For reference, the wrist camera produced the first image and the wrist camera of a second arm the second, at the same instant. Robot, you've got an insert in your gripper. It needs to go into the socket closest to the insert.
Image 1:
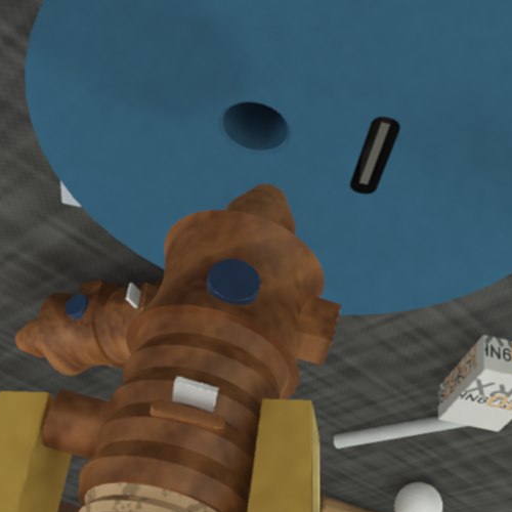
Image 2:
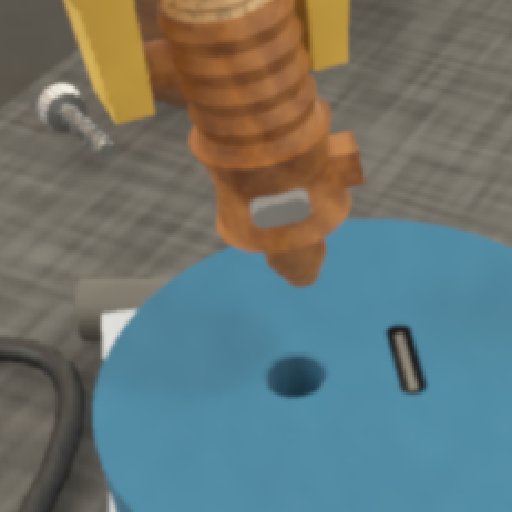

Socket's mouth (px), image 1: [254, 129]
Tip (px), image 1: [269, 197]
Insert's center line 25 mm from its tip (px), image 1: [233, 301]
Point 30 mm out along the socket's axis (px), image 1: [235, 248]
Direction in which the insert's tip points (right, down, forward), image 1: [0.15, -0.81, 0.57]
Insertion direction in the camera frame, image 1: [0.03, -0.86, 0.50]
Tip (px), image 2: [303, 277]
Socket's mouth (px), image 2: [295, 374]
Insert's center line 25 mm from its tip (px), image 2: [275, 179]
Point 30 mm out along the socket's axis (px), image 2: [282, 268]
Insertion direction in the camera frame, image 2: [-0.02, 0.69, 0.72]
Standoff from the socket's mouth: 21.7 mm
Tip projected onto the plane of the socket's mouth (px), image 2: [311, 352]
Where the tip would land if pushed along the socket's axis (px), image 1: [281, 112]

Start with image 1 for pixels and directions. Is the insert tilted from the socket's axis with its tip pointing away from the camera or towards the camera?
Away

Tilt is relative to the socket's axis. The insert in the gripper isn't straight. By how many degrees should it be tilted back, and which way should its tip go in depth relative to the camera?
2.9°, tip toward the camera

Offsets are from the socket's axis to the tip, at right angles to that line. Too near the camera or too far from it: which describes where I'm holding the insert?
Too near the camera.

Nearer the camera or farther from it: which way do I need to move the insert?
Farther from it.
